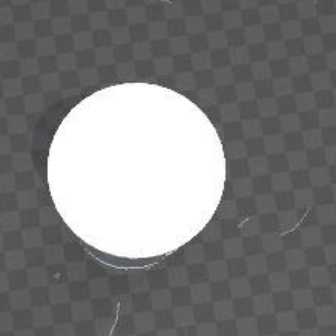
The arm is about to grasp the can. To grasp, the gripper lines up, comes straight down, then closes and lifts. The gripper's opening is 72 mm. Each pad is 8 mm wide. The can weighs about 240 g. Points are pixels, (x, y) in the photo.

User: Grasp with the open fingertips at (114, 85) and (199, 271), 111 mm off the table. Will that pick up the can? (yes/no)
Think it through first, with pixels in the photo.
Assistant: Way in: clear.
The fingers overlap it by 23 mm from their tips.
Width at the pads: 51 mm
Once gripped, the pads press on it about 10° from head-on.
Weight: about 240 g
Center of mass: (130, 208), 9 mm horizontally from the middle of where it's gripped
The pads can hold that.
Answer: yes
